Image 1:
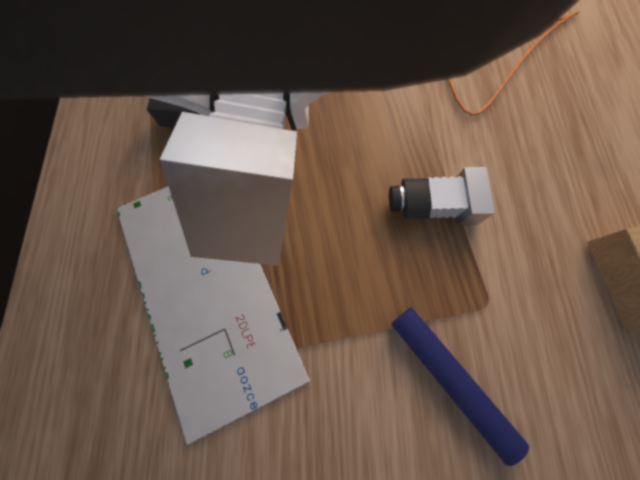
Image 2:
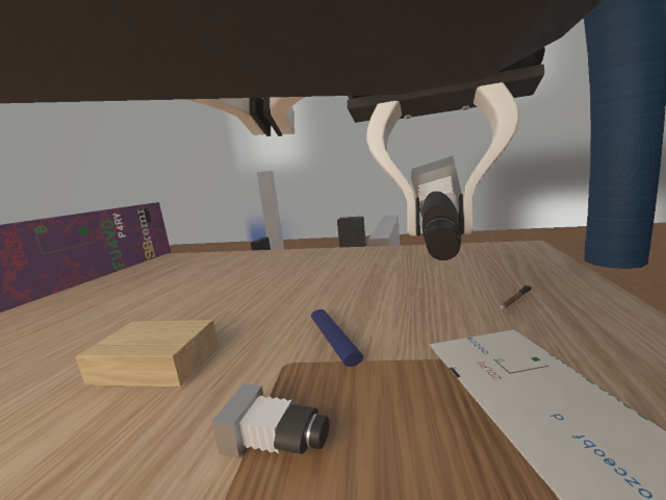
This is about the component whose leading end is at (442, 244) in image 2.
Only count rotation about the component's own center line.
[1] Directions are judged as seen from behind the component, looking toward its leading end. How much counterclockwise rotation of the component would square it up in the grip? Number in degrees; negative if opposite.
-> 12.7
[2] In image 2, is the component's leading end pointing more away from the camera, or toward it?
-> Toward
